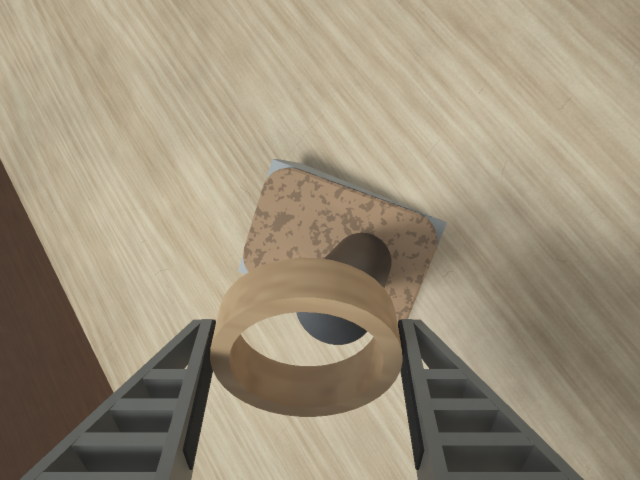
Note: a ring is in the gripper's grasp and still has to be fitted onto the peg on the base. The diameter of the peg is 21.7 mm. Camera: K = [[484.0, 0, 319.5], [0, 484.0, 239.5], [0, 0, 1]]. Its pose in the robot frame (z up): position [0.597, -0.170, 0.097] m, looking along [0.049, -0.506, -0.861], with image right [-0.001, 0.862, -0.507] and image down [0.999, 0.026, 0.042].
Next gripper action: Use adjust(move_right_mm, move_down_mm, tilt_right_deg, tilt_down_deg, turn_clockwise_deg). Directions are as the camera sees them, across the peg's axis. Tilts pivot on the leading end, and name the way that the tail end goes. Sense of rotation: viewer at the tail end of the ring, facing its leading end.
adjust(-0.4, 6.1, -11, -29, 0)
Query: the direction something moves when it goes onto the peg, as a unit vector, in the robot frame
[-0.12, -0.31, -0.94]
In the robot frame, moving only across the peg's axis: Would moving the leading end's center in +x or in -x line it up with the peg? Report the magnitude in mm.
6.1 mm +x
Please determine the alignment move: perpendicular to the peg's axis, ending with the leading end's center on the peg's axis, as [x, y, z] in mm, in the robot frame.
[6.1, -0.7, -0.5]
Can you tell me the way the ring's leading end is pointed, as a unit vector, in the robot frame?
[-0.59, -0.41, -0.70]
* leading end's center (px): (307, 322)
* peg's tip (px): (334, 305)
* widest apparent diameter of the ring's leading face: 177 px
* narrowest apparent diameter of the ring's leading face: 118 px
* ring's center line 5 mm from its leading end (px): (307, 342)
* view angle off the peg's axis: 20 degrees
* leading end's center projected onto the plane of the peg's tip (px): (336, 283)
